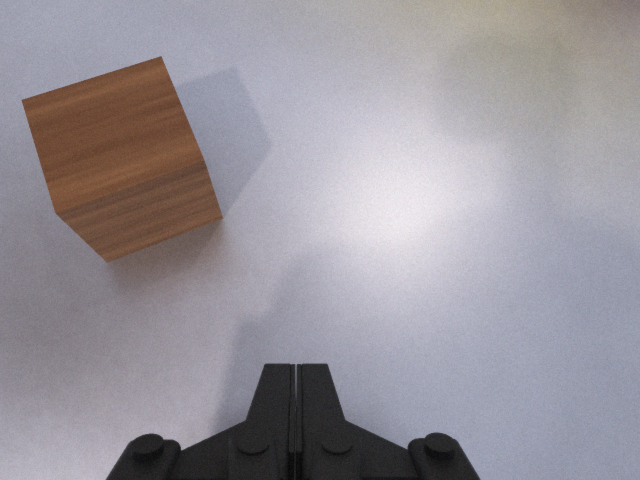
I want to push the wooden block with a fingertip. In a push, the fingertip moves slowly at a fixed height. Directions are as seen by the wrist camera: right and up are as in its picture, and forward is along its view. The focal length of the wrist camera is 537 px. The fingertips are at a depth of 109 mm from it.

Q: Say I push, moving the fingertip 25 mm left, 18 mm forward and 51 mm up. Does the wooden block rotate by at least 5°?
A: Yes

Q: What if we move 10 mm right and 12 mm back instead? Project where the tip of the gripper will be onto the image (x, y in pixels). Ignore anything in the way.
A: [349, 421]

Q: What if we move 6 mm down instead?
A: [295, 431]
